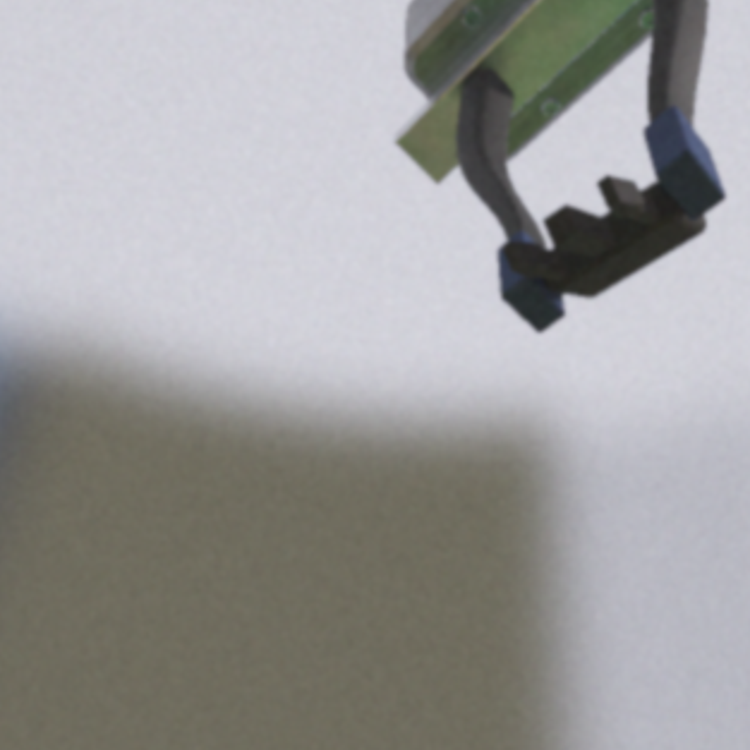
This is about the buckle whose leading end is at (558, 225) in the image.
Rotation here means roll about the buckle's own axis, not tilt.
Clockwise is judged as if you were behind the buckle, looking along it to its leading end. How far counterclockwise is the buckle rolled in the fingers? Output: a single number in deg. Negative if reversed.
5.5

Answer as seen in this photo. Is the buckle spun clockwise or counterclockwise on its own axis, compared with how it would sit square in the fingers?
clockwise

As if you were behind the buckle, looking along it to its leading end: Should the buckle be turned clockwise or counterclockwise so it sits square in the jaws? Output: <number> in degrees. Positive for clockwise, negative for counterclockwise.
5.5

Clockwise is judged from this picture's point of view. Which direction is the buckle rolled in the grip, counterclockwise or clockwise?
clockwise
